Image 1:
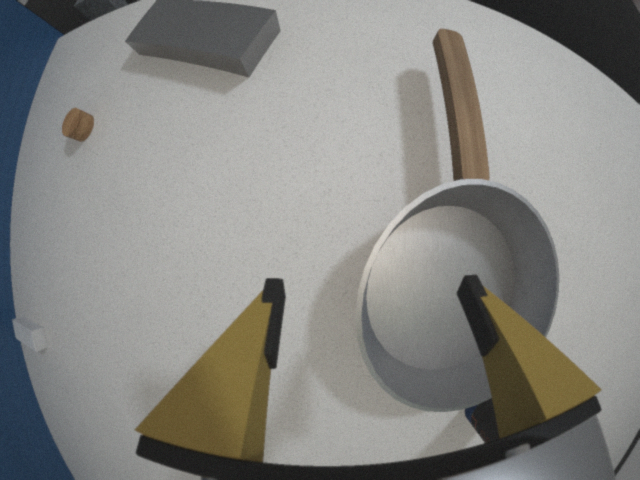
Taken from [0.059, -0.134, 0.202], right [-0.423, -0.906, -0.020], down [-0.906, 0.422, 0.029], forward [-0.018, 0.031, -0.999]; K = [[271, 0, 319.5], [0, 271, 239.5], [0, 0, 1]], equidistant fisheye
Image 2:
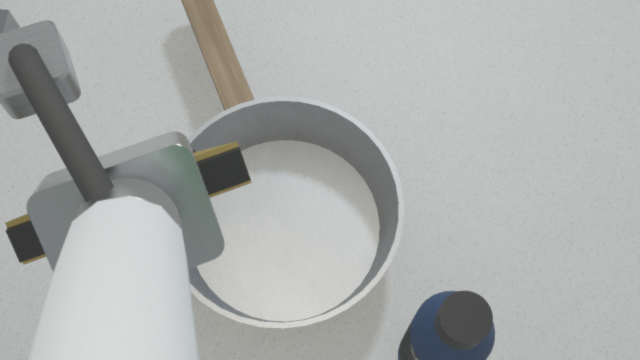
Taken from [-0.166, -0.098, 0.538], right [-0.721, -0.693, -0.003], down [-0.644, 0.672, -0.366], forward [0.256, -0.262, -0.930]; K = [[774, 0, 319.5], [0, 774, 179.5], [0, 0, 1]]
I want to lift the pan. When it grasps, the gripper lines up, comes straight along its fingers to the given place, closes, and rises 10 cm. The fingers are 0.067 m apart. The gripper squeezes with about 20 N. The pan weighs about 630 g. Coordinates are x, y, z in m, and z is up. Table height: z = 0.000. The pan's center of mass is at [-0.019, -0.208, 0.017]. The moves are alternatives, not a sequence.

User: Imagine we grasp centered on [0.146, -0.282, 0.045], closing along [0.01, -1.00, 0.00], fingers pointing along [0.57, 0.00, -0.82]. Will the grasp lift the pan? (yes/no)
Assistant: no

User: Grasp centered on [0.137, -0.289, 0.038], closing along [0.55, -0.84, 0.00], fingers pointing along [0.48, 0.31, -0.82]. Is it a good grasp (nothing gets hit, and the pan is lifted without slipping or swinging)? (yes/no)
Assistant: no
